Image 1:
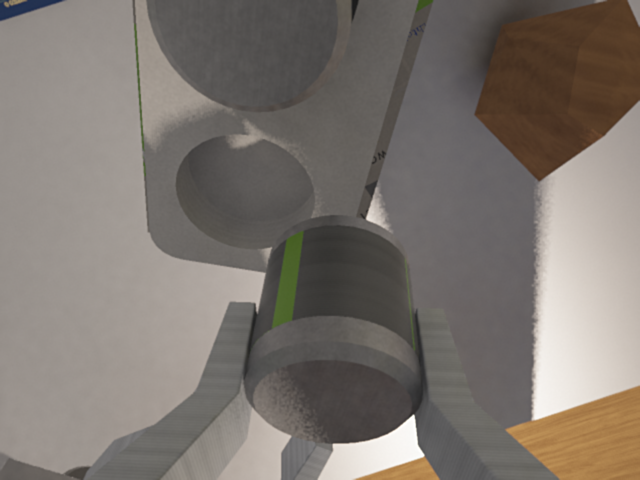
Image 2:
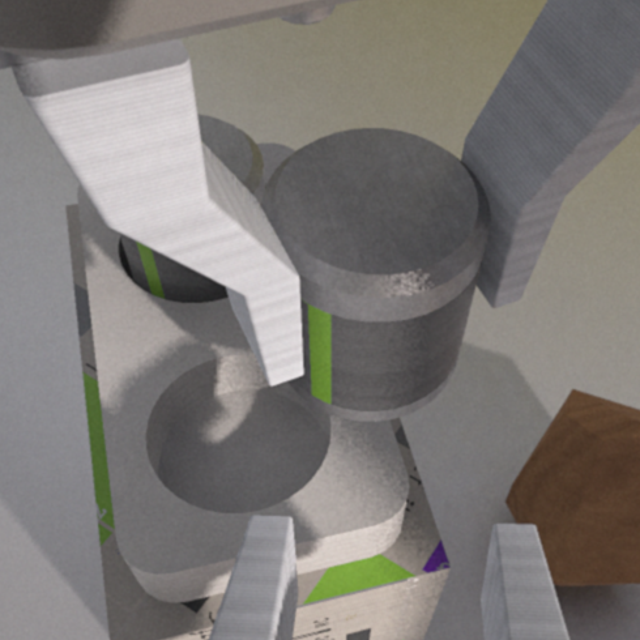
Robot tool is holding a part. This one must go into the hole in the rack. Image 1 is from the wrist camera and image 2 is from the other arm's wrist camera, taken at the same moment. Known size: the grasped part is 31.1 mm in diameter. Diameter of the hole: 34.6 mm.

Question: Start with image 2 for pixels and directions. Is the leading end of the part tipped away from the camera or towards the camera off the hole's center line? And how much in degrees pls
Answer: away, 1 degree

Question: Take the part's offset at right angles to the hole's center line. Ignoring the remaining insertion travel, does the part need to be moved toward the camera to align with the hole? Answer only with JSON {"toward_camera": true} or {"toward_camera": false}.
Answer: {"toward_camera": true}

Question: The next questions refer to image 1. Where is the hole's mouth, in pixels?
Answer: (245, 197)

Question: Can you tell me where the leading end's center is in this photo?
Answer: (338, 263)

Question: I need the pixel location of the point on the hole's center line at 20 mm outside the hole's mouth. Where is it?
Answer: (230, 250)

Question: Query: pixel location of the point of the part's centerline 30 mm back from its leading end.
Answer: (333, 380)

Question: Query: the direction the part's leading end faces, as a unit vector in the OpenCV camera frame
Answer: [0.06, -0.66, 0.74]

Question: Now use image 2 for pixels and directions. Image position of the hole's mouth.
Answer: (239, 429)

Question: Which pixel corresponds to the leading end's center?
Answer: (366, 349)

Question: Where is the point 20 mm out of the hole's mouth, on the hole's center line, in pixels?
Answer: (227, 367)

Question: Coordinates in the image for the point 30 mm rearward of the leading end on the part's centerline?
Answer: (375, 224)

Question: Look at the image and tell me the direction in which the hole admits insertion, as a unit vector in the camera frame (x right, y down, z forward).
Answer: [-0.04, 0.52, 0.86]

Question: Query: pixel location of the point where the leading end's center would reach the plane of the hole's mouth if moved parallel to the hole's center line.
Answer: (362, 405)

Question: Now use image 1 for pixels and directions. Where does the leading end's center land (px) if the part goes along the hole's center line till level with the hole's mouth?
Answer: (339, 214)

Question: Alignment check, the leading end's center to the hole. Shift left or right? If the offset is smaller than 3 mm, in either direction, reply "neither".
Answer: left
